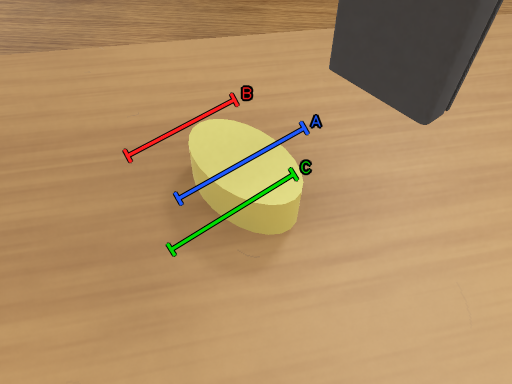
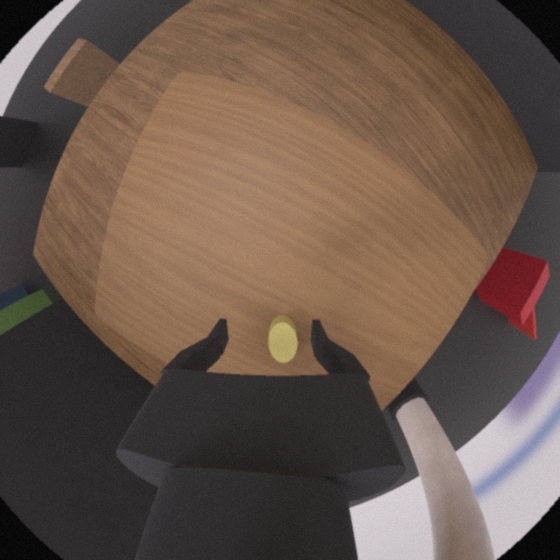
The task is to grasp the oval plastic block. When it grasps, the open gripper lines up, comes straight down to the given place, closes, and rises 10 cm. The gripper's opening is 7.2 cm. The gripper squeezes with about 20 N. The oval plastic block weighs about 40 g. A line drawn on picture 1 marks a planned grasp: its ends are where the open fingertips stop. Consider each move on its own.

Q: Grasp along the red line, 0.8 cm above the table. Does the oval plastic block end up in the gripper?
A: No

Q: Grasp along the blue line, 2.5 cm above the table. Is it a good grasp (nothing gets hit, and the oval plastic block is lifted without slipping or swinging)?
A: No
